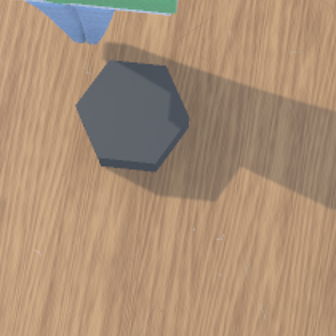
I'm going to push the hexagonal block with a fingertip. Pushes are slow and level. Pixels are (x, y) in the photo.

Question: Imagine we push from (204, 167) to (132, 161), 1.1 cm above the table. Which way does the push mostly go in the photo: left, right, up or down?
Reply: left

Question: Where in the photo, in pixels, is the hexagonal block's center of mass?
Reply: (133, 116)

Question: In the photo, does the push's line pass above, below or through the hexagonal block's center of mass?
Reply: Below it

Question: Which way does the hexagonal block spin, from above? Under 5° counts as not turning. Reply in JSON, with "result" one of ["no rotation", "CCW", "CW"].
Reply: {"result": "CW"}
